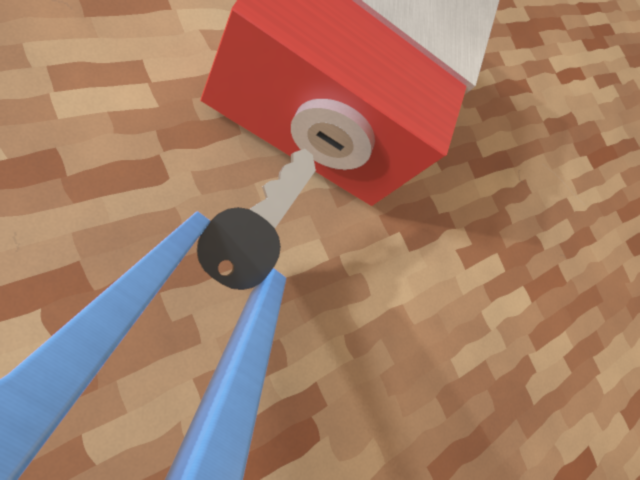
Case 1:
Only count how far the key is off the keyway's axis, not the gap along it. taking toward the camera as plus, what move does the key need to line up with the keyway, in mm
-8 mm
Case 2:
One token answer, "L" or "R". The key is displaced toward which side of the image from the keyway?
L
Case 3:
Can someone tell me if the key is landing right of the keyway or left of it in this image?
It's landing left of it.
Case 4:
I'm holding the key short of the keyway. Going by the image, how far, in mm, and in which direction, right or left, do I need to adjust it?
5 mm, right
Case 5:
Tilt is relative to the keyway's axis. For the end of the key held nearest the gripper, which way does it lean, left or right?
left
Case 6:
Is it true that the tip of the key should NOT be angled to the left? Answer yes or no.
no
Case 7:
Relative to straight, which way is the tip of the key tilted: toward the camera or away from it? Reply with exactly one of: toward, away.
toward
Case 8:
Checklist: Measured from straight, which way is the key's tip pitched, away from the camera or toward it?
The tip is pitched 17° toward the camera.
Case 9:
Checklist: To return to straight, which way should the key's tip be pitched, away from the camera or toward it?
The tip should be pitched 17° away from the camera.
